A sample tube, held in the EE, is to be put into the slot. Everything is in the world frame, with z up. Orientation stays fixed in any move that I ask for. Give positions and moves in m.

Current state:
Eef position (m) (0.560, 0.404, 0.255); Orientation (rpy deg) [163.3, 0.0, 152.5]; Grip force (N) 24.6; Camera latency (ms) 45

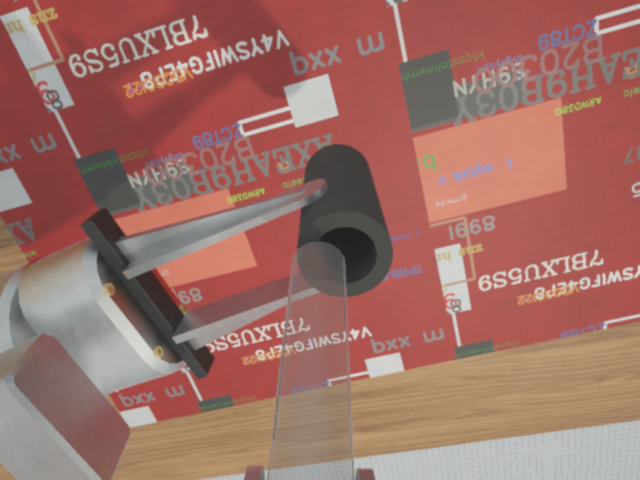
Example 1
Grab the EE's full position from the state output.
(0.560, 0.404, 0.255)
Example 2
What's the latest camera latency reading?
45 ms
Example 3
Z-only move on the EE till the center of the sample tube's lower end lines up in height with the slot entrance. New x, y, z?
(0.560, 0.404, 0.253)
